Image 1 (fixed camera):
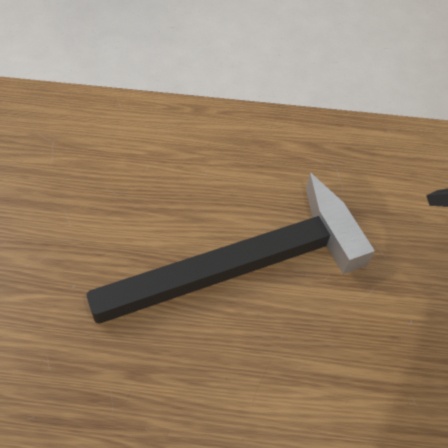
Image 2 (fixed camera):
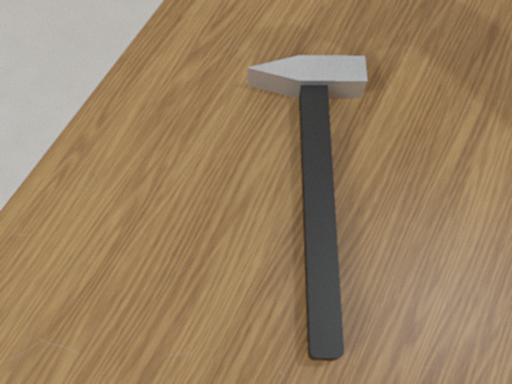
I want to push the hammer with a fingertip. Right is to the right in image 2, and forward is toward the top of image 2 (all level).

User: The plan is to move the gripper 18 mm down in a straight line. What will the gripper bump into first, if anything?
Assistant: Nothing
